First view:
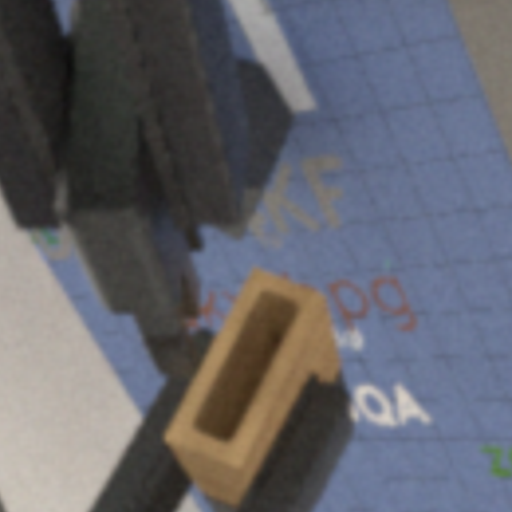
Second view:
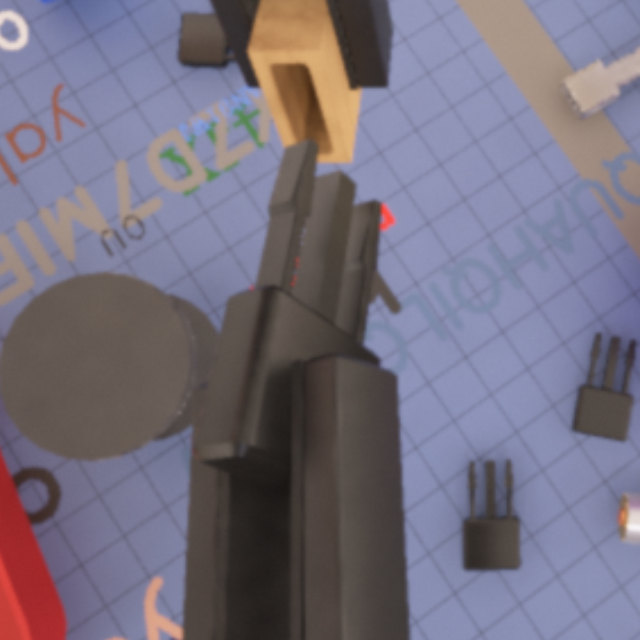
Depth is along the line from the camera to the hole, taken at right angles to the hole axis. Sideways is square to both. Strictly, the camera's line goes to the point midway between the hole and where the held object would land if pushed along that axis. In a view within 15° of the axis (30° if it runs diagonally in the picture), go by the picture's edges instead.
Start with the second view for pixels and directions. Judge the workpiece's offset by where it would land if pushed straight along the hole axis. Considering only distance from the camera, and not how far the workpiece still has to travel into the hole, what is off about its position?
It is too close to the camera

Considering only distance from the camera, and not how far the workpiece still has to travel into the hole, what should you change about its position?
Move it farther from the camera

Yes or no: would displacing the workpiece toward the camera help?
No

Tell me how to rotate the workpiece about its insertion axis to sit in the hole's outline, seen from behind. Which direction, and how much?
Clockwise, 24.8 degrees

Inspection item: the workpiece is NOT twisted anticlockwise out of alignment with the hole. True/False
False

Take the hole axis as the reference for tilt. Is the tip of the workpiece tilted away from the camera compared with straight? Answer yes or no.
no

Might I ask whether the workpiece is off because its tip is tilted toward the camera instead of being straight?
Yes

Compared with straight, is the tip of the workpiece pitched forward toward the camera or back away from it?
The tip is pitched forward toward the camera.

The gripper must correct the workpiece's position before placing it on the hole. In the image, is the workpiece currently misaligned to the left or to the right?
To the right
